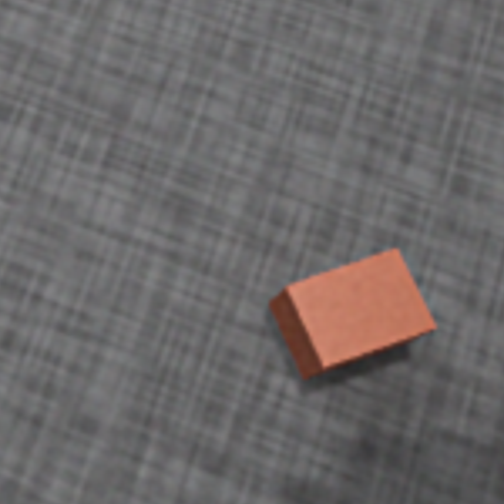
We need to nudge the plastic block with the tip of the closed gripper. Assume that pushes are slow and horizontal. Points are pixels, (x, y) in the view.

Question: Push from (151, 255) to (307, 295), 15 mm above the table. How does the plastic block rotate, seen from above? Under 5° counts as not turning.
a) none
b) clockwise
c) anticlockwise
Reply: a
